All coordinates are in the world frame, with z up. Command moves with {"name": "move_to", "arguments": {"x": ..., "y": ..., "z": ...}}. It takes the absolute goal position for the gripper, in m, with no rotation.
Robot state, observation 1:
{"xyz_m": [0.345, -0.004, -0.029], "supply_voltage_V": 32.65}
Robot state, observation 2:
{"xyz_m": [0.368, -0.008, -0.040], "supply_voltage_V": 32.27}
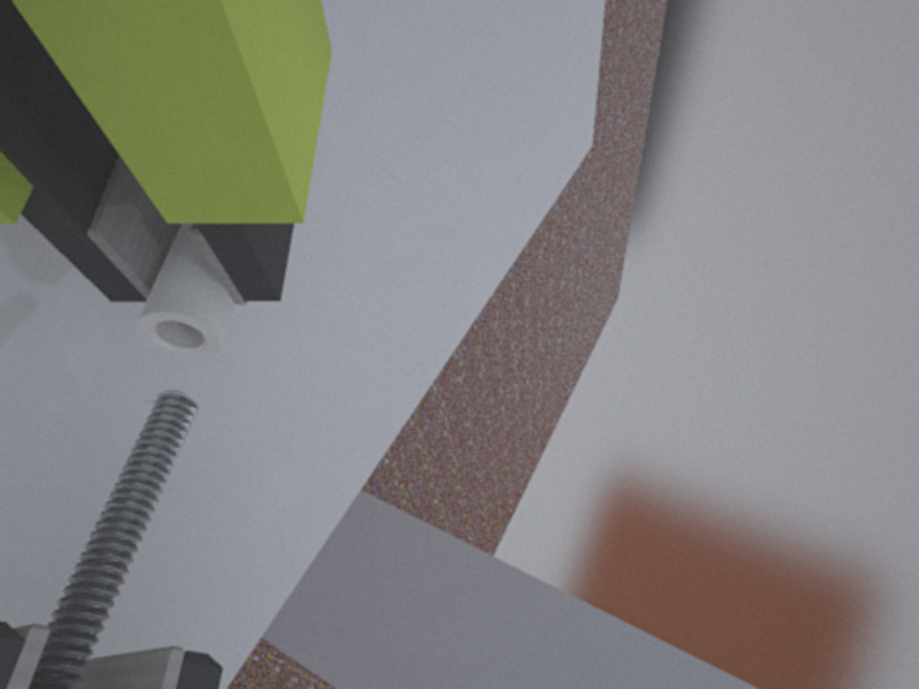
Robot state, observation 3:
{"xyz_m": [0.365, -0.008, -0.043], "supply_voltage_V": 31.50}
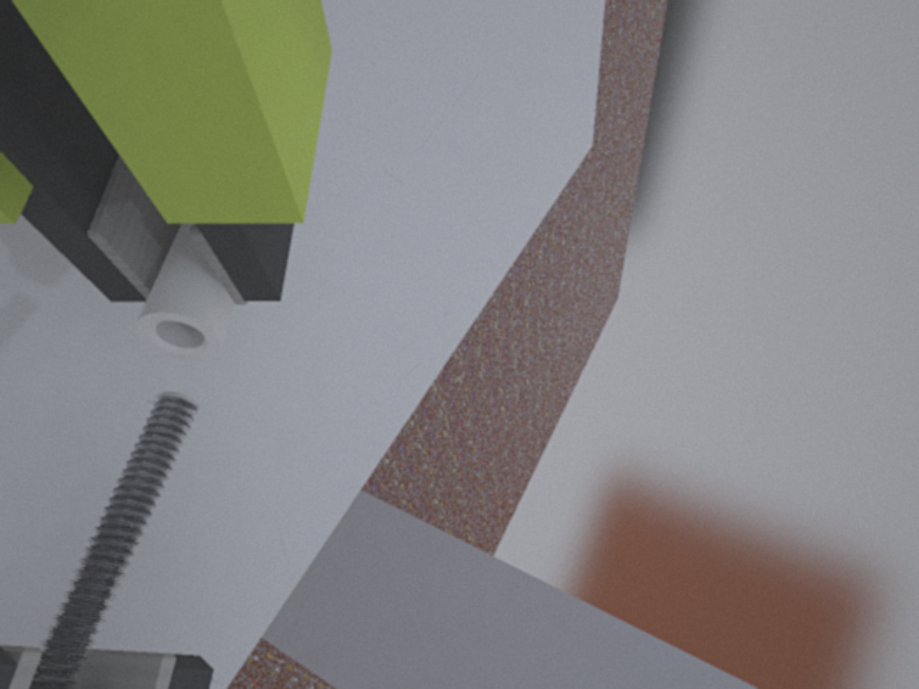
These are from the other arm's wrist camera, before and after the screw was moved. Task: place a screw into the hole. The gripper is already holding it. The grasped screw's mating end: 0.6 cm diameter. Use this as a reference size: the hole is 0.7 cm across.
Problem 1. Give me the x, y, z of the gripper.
[0.365, -0.008, -0.043]
